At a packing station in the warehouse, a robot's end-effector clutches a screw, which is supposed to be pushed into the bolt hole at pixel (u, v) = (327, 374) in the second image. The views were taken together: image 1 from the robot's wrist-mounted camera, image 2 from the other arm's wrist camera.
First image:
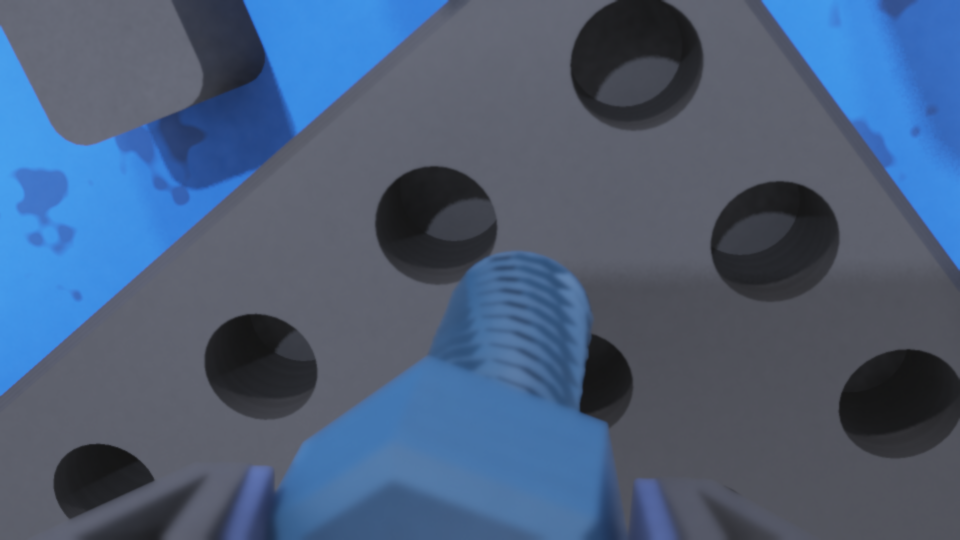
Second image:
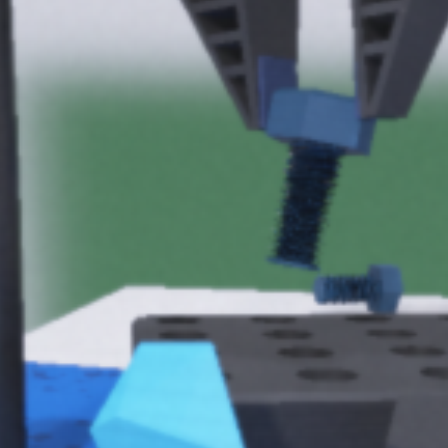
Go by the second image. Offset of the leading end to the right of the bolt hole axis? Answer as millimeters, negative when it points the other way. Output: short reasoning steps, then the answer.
Leading end at (292, 266), bolt hole at (327, 374)
Gap along the axis ≈ 28.1 mm
Pushed straight in, it lands at (289, 367)
Its miss has a component of 38.3 px to the left
Scale that way ≈ 3.61 px/mm
Offset = 38.3 / 3.61 = 10.6 mm
Final answer: -10.6
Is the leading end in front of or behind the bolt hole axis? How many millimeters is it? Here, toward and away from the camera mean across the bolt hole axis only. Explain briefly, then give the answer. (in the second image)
The second image: leading end at (292, 266), bolt hole at (327, 374)
The first image: leading end at (522, 311), bolt hole at (435, 226)
Let g be the gap along the axis, d the offset away from the second image's camera, and s the offset to the right in the second image
s ≈ -10.6 mm
In the second image it looks 29.1 mm out along the axis: 0.98 g + 0.21 d = 29.1
In the first image it looks 12.6 mm across the axis (right is positive): 0.8 d - 0.6 s = 12.6
Solving: g = 28.0 mm, d = 7.8 mm
Final answer: 7.8 mm behind
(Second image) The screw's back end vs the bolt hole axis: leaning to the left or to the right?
right
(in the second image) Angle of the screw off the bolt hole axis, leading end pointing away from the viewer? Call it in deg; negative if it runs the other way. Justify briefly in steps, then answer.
If it were straight, the screw would be seen about 84° from end-on
It's seen about 89° from end-on
Its back end leans 89 - 84 = 5° away from the viewer, so its leading end points toward the viewer
Final answer: -5
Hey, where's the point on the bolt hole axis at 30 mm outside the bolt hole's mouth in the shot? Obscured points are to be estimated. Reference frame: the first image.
(402, 299)
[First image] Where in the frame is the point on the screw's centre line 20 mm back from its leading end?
(492, 418)
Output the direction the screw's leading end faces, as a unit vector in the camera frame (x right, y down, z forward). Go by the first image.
[0.18, -0.46, 0.87]
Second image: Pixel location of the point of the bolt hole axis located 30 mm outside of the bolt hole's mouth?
(332, 263)
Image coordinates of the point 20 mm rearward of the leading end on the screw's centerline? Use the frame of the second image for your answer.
(308, 191)
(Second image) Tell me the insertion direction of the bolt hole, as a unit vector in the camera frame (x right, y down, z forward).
[0.00, 0.95, 0.32]
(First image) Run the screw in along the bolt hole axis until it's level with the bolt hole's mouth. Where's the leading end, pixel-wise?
(529, 240)
